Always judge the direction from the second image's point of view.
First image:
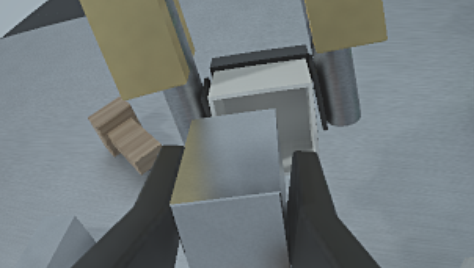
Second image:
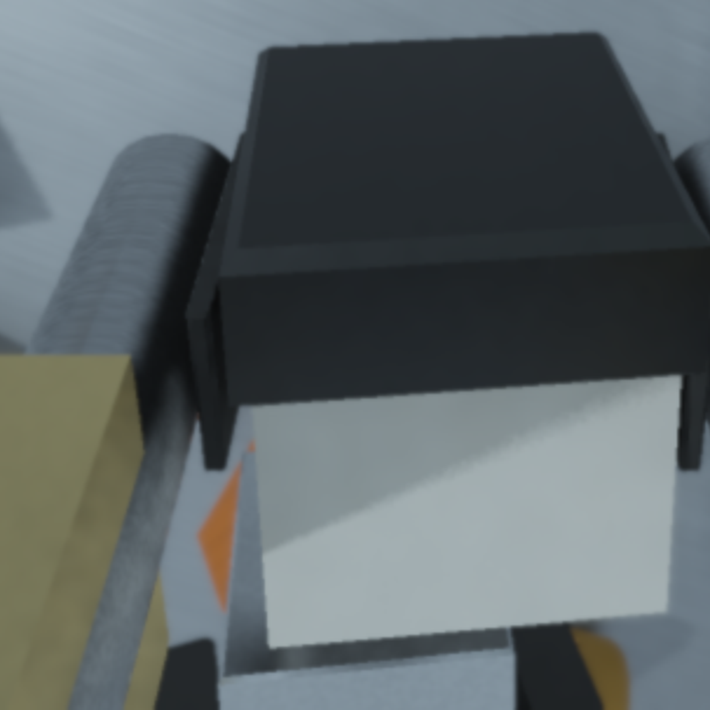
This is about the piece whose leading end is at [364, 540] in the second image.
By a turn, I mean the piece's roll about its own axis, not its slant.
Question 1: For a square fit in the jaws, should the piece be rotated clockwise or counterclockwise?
Counterclockwise
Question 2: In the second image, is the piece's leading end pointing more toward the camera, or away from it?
Toward
